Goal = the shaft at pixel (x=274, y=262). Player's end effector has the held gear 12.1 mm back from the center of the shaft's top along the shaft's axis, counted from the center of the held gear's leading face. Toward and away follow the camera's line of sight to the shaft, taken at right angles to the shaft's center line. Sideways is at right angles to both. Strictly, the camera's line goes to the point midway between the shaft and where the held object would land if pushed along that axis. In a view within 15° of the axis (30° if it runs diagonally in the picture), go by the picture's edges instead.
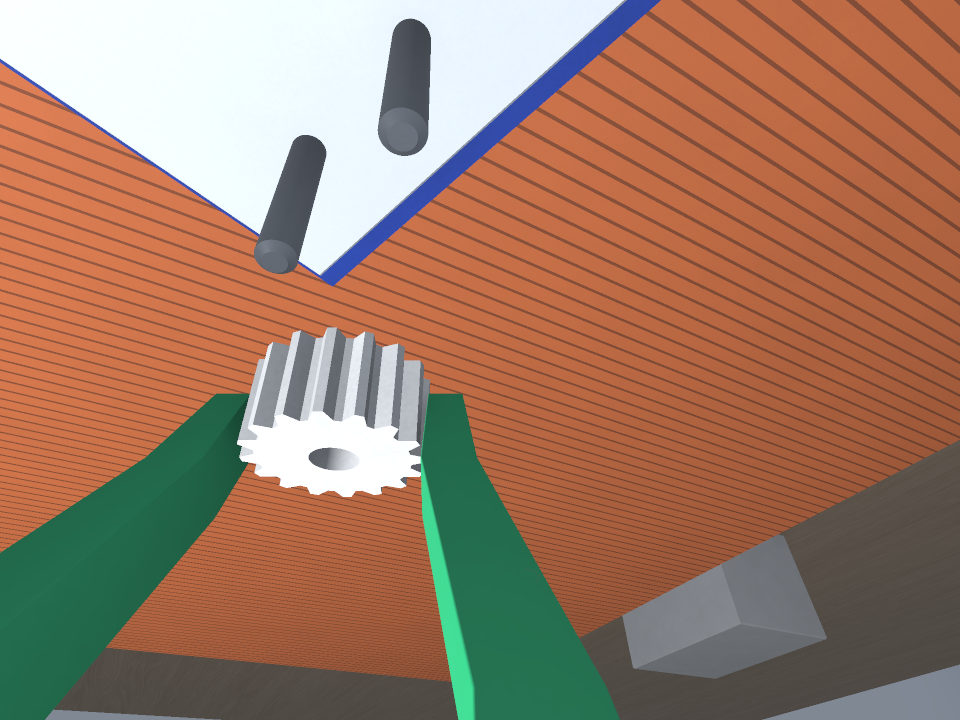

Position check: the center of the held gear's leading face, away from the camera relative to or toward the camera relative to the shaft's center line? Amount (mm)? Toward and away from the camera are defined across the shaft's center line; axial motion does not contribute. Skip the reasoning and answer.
12.0 mm away
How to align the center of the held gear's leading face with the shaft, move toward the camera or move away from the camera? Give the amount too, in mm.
12.0 mm toward
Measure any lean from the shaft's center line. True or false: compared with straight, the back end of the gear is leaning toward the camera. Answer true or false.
false
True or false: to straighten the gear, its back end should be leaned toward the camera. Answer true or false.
true
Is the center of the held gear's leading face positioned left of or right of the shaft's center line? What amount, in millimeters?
15.4 mm right
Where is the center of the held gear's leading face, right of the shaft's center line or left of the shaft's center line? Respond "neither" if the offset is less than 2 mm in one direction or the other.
Right
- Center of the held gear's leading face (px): (345, 381)
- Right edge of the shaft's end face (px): (287, 265)
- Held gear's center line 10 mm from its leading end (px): (338, 431)
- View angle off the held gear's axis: 56°
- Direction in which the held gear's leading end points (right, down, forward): [-0.02, -0.80, 0.59]
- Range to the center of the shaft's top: 10.4 cm
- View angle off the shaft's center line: 41°
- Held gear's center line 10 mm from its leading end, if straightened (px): (338, 428)
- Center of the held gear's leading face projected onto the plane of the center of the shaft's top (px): (352, 332)
